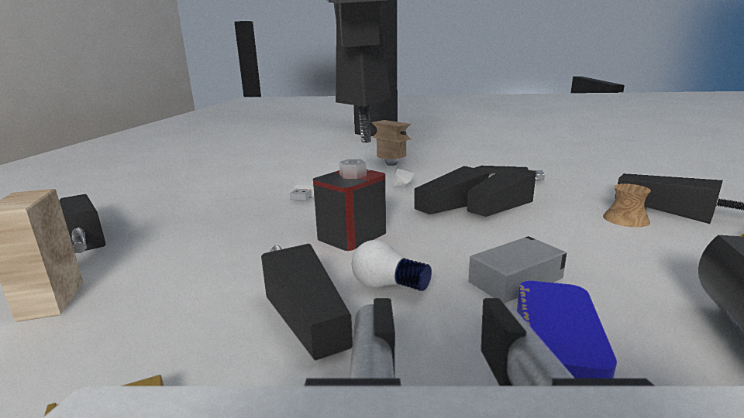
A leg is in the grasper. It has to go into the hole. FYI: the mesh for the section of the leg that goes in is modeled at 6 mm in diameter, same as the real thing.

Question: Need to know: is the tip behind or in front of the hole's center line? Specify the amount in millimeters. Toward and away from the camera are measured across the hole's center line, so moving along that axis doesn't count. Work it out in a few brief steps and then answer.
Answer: Tip at (366, 141), hole at (352, 161)
Gap along the axis ≈ 8.8 mm
Pushed straight in, it lands at (366, 156)
Its miss has a component of 4.5 px away from the viewer
Scale that way ≈ 0.44 px/mm
Offset = 4.5 / 0.44 = 10.2 mm
=> 10.2 mm behind

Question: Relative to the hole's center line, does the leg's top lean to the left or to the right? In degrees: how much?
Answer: 2° left

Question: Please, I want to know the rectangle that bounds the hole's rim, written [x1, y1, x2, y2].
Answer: [345, 160, 359, 163]

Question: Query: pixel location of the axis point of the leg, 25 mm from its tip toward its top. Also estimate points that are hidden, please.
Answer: (363, 97)

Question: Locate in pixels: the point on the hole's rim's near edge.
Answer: (352, 163)

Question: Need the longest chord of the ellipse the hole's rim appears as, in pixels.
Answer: 14

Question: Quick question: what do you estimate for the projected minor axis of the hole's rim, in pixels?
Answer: 3

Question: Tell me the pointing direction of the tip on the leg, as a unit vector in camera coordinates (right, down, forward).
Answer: [0.06, 0.89, 0.44]

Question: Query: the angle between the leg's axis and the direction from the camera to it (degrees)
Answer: 73
